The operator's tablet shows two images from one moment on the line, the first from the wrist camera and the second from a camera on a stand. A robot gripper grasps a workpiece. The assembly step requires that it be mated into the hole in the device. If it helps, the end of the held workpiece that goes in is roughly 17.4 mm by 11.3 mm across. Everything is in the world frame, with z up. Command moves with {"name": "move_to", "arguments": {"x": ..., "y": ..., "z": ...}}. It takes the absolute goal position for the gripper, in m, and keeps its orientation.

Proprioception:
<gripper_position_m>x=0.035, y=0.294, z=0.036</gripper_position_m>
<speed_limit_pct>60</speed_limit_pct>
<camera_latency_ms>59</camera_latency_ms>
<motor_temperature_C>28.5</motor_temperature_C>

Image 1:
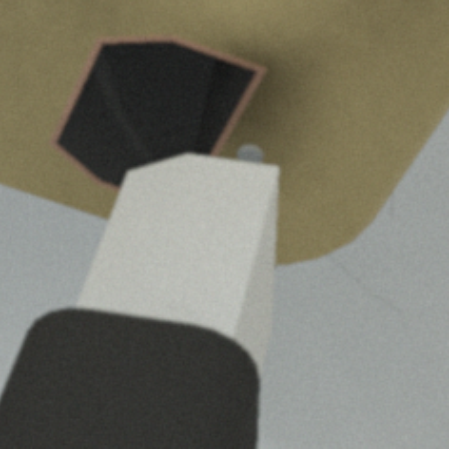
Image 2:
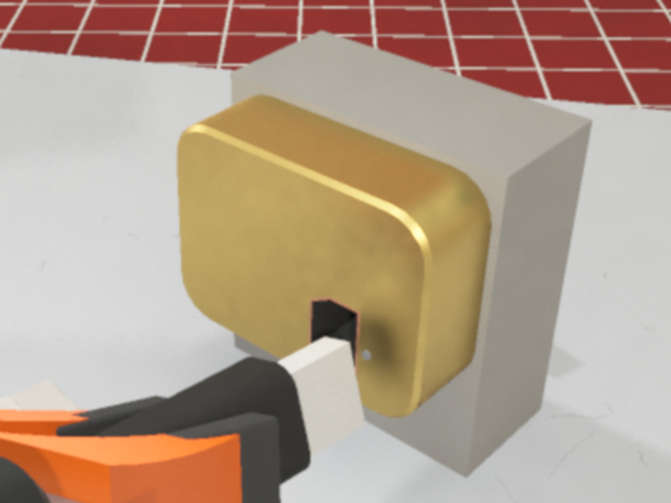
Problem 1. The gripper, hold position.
{"name": "move_to", "arguments": {"x": 0.035, "y": 0.294, "z": 0.036}}

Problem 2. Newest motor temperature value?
28.5 C
